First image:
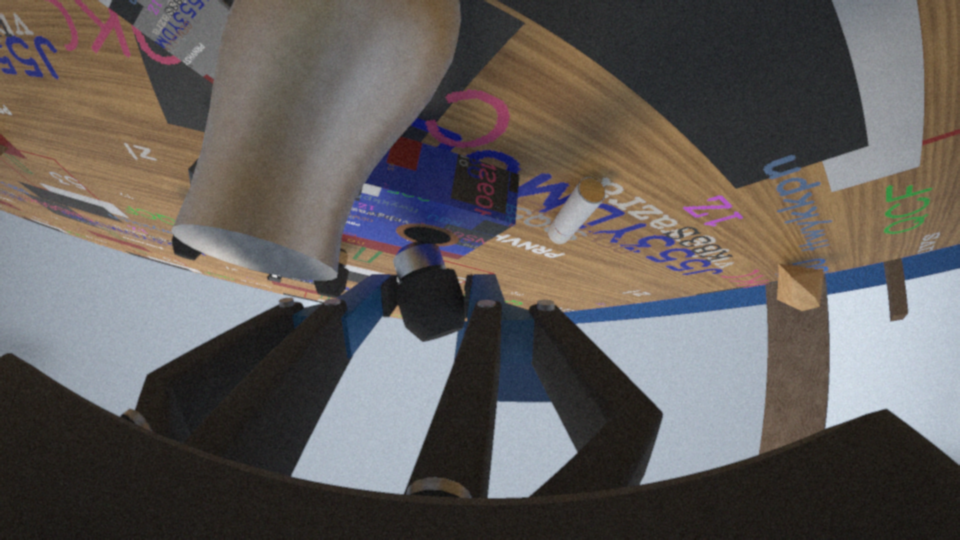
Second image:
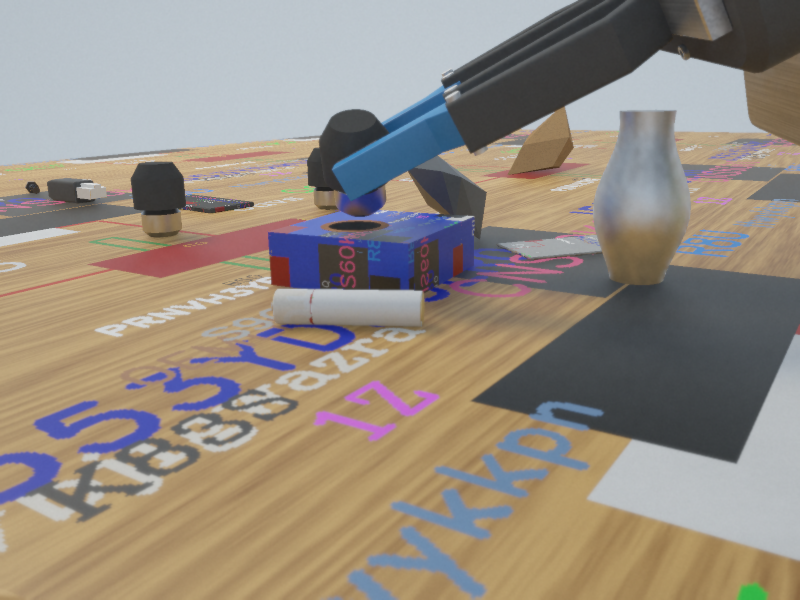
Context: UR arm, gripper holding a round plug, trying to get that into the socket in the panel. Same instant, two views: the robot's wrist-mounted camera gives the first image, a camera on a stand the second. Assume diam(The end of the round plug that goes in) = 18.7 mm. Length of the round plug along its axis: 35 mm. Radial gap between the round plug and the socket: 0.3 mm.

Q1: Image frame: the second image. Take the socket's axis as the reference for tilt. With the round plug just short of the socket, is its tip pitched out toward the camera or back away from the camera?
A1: Back away from the camera
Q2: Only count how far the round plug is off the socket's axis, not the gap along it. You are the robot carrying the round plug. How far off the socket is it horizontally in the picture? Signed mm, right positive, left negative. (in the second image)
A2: +3 mm
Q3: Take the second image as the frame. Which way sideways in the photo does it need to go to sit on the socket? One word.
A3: left
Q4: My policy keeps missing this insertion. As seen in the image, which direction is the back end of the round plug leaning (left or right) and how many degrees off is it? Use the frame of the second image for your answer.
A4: Left, 4 degrees
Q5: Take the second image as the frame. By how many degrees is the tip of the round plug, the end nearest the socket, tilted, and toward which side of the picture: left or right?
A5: 4° to the right
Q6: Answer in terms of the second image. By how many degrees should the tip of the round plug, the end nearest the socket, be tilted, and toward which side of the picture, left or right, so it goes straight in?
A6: 4° to the left
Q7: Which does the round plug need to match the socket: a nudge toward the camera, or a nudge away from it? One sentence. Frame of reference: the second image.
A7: It needs a nudge toward the camera.
